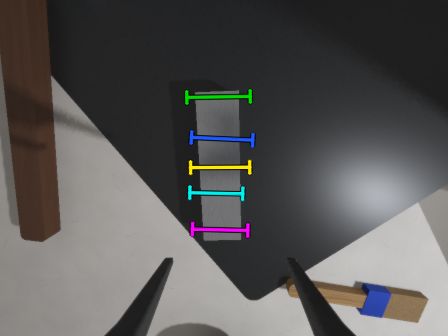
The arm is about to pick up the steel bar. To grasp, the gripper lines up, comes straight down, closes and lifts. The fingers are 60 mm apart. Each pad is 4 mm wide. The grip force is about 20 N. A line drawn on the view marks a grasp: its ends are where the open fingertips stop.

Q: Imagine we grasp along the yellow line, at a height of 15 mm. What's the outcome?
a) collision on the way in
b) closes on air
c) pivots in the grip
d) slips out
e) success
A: e
